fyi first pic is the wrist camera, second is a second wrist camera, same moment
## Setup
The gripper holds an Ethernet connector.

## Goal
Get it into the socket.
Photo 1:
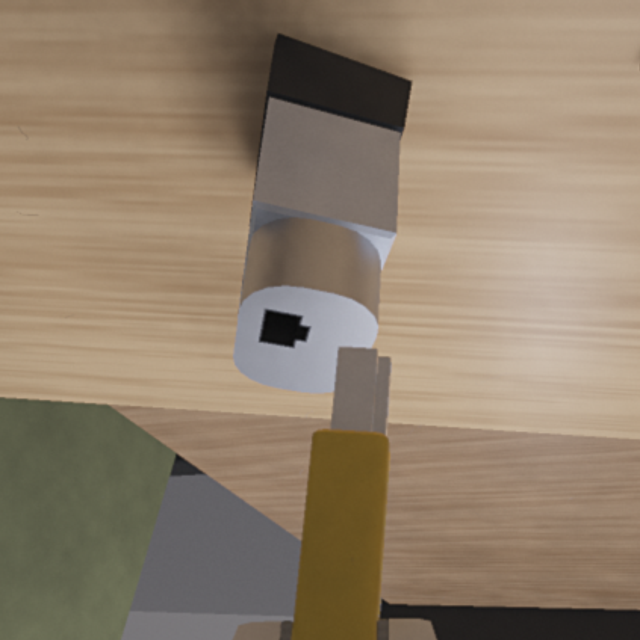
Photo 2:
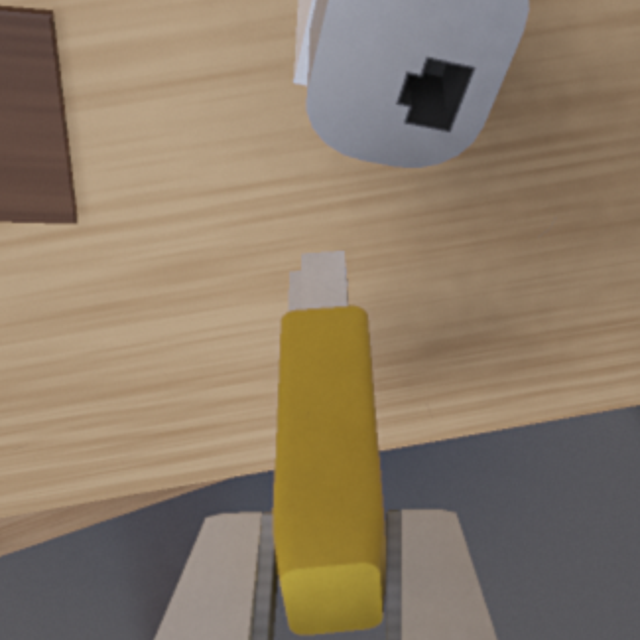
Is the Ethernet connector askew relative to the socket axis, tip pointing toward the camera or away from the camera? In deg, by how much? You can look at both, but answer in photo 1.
10° toward
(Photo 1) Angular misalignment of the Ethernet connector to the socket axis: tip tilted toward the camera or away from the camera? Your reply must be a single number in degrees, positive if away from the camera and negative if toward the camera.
-10
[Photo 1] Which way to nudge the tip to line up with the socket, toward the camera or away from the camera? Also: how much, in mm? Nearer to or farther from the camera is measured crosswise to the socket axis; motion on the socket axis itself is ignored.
23.0 mm away
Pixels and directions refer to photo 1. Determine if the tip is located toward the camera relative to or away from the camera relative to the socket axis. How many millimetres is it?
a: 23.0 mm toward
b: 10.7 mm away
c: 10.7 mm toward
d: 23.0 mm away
a
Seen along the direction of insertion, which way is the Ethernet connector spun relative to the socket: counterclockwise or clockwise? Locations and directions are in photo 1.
It's spun counterclockwise.
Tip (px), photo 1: (360, 360)
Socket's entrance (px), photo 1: (280, 329)
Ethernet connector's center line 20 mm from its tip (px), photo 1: (350, 471)
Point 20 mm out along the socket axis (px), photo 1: (269, 411)
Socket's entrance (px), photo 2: (438, 95)
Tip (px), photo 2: (326, 280)
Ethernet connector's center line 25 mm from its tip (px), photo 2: (328, 394)
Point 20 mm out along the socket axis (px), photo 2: (449, 180)
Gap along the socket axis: 19.8 mm
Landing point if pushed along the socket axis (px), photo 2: (327, 195)
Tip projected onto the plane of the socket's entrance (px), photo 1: (365, 269)
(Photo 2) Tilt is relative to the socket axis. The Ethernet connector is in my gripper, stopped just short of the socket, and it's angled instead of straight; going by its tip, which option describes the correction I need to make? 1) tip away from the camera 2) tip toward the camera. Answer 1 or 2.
2
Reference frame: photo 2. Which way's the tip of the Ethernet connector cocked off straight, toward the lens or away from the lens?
Away
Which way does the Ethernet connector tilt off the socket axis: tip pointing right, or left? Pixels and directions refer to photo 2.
Left
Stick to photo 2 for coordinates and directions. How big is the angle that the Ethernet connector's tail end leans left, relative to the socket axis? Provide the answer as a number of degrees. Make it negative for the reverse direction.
-2
